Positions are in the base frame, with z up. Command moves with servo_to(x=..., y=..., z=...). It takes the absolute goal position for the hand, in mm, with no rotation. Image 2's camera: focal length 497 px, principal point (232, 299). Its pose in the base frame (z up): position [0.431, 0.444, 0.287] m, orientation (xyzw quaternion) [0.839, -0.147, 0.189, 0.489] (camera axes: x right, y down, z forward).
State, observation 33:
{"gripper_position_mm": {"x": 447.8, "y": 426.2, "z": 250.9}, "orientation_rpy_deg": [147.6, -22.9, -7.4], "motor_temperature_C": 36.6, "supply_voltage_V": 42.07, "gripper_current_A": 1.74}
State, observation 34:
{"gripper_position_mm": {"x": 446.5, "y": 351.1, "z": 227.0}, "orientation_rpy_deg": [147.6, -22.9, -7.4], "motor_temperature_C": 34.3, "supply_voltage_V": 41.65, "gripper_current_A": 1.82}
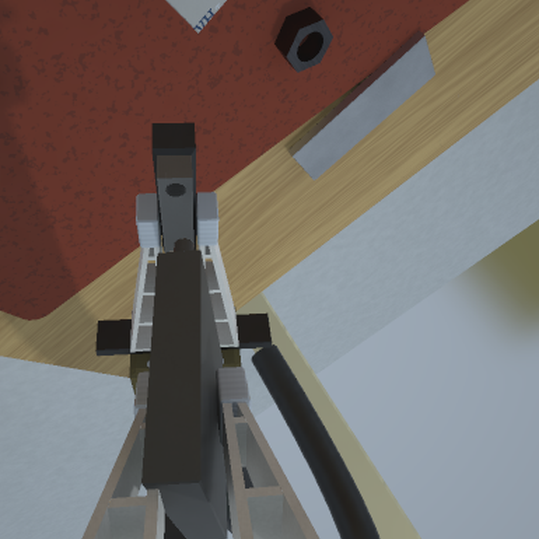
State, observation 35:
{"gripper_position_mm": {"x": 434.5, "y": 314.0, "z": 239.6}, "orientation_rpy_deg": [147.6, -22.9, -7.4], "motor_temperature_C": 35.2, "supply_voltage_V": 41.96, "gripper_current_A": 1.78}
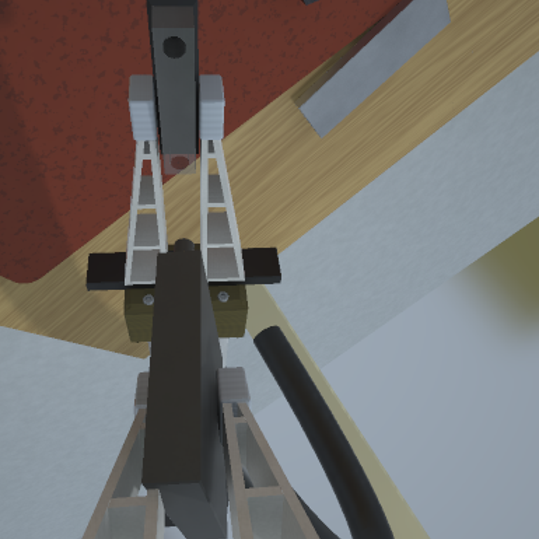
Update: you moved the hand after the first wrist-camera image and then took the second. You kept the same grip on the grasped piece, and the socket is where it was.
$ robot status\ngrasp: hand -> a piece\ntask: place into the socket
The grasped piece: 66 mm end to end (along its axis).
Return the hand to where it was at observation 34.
servo_to(x=446.5, y=351.1, z=227.0)
